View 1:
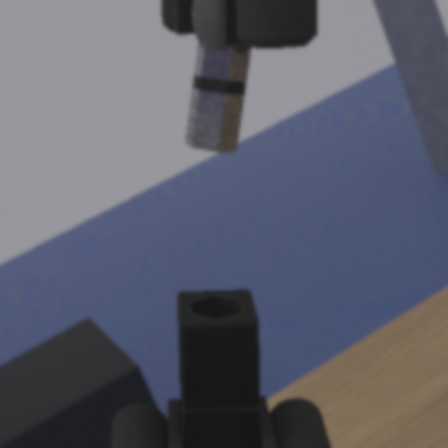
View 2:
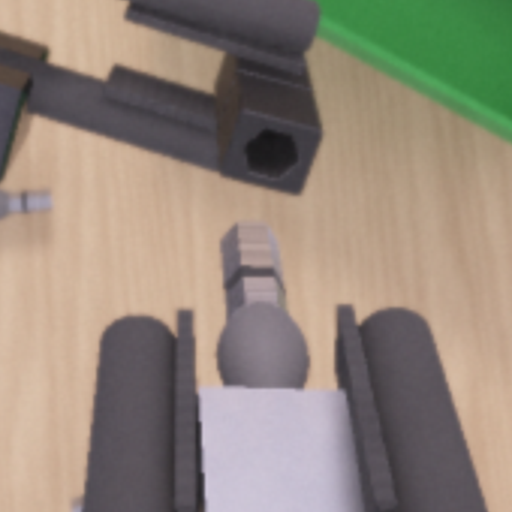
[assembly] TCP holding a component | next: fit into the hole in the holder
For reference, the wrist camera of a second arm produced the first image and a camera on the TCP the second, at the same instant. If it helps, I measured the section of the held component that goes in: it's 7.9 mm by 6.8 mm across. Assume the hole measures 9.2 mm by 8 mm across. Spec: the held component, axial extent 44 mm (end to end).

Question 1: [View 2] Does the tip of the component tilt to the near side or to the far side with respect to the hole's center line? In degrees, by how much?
near side, 10.6°

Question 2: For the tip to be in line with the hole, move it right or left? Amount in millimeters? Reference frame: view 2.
right, 4.6 mm

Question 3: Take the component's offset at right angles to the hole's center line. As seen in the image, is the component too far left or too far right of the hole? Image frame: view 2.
Too far left

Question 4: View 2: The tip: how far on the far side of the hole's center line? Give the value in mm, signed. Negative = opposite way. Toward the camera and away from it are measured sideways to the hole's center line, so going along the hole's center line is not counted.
-2.6

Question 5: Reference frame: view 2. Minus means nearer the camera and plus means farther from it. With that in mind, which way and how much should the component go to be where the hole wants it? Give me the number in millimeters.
+2.6 mm

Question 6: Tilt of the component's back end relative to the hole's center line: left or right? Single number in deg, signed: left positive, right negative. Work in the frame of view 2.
-0.8

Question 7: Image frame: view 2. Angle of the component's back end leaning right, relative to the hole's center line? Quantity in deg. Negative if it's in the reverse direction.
0.8

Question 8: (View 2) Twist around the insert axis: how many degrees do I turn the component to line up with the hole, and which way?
11.4°, clockwise

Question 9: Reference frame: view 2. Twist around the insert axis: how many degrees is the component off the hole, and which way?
11.4°, counterclockwise
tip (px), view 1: [210, 148]
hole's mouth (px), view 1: [216, 305]
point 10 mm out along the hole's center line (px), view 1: [214, 246]
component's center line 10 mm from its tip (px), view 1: [219, 80]
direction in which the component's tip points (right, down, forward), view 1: [-0.13, 0.98, 0.13]
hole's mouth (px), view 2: [271, 154]
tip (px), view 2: [248, 239]
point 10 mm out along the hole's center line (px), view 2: [276, 187]
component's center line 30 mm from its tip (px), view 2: [271, 429]
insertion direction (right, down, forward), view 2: [0.00, -0.34, 0.94]
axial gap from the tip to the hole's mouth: 26.9 mm
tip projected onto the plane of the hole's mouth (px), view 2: [239, 143]
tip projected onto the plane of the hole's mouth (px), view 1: [214, 319]
